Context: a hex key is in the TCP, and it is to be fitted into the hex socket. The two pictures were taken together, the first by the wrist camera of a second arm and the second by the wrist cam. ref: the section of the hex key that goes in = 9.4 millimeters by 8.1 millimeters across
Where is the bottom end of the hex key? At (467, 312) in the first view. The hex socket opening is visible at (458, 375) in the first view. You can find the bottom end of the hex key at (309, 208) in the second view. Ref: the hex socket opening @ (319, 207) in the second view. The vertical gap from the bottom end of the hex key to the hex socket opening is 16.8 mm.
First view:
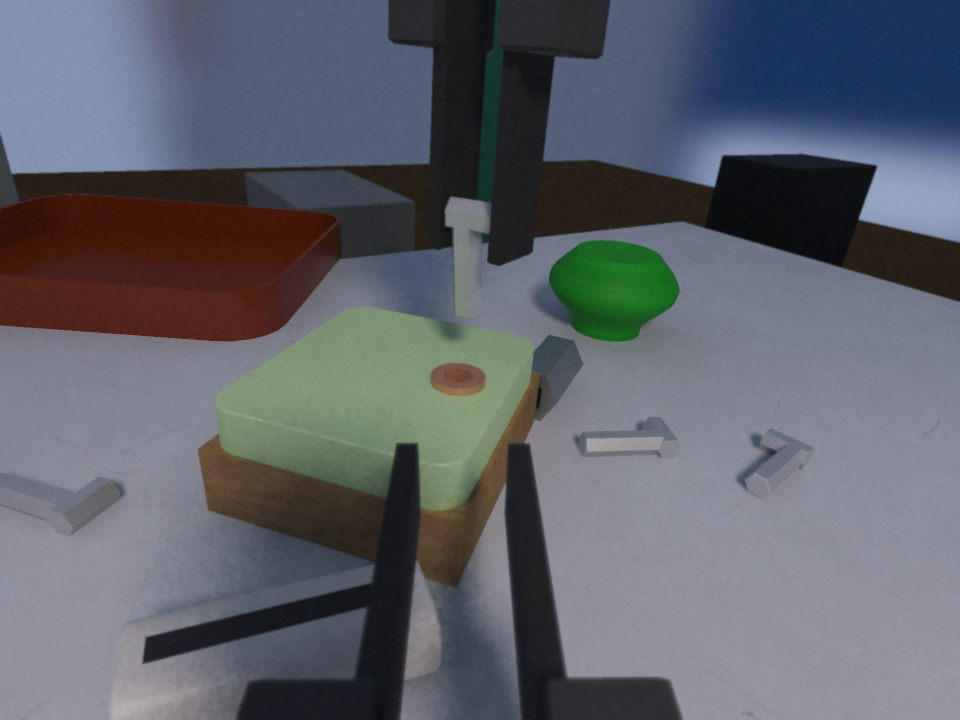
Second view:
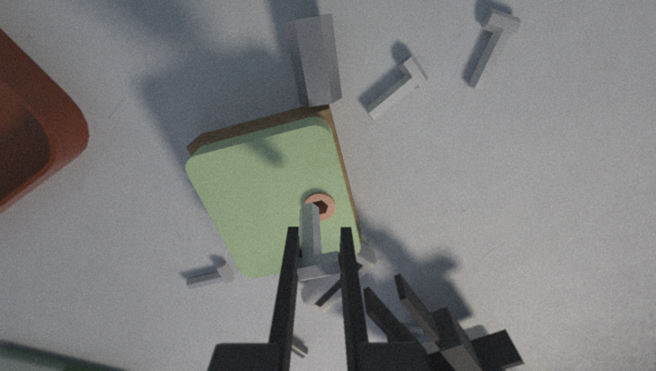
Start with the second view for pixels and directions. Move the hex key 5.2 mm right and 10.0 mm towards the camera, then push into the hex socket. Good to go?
No. That move goes the wrong way. Swing the hex key's back end 3.6° left and 11.3° towards the camera, pivoting on its tip. Shift the hex key 5.2 mm right and 10.0 mm away from the camera. Then guide it straight in.
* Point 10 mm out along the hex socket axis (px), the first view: (460, 346)
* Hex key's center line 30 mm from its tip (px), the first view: (466, 223)
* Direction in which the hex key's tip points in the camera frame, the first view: [-0.01, 0.79, 0.61]
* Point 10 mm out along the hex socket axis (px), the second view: (319, 218)
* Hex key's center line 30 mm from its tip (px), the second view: (310, 261)
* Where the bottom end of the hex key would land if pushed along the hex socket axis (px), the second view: (310, 191)
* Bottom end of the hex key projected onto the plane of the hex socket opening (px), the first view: (464, 359)
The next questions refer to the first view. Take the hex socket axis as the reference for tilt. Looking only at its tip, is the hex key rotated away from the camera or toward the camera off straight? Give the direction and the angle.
Away from the camera, 11.3°
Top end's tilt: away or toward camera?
toward
